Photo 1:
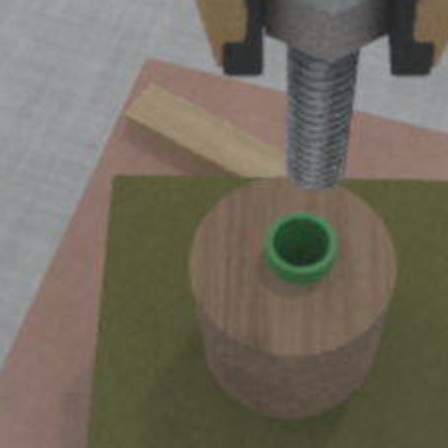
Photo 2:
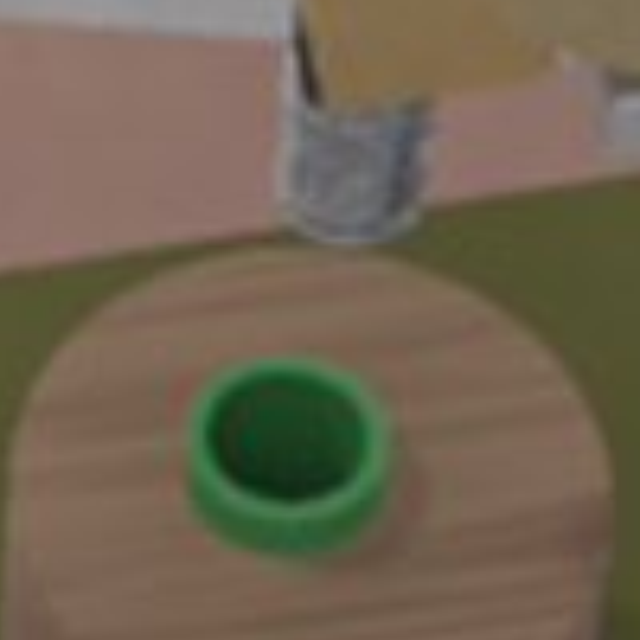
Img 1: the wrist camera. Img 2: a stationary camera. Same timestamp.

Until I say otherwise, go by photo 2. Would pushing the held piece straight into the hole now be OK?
Not yet. Shift the held piece 2.7 mm to the left and 2.7 mm toward the viewer. Then push it straight in.
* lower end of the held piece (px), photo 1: (315, 167)
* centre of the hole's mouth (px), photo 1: (301, 242)
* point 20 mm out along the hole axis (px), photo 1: (304, 187)
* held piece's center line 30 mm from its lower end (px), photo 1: (324, 40)
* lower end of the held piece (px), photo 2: (348, 189)
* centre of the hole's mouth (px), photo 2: (287, 437)
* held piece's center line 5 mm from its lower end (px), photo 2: (353, 150)
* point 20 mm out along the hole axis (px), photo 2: (303, 291)
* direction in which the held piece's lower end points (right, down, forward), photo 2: [-0.03, 0.59, 0.81]
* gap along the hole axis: 30.4 mm
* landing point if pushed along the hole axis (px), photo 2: (322, 413)
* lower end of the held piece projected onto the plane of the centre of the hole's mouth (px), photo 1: (308, 254)
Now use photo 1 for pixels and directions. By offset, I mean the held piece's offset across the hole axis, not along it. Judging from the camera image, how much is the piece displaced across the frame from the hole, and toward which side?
1.9 mm toward the right
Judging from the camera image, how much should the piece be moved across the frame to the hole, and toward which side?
1.9 mm toward the left
